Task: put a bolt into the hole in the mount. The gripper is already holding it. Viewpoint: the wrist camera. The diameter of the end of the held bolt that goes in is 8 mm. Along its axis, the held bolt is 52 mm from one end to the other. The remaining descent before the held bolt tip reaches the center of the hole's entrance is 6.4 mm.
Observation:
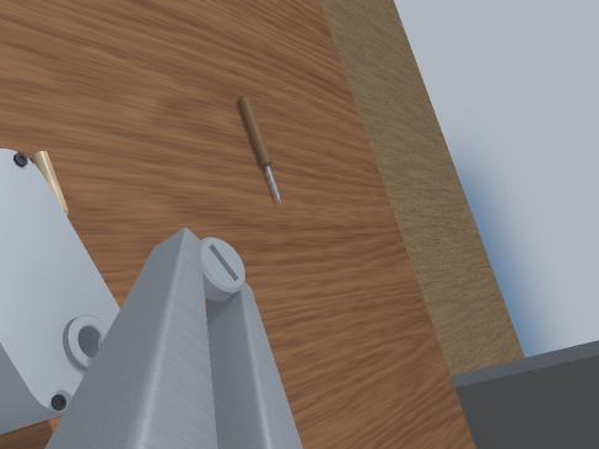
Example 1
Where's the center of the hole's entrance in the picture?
(91, 341)
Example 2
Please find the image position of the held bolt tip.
(109, 347)
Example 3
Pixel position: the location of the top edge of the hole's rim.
(86, 326)
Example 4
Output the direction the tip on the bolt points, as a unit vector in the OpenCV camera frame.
[-0.64, 0.46, 0.61]
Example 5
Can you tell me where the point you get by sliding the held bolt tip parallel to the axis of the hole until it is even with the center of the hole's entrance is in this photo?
(95, 352)
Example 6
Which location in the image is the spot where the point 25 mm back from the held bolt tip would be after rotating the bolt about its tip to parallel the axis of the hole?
(171, 323)
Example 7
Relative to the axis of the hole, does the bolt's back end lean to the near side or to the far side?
Near side
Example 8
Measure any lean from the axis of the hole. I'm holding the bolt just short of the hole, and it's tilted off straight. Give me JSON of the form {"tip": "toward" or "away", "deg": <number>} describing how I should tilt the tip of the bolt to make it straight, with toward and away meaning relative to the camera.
{"tip": "toward", "deg": 5}
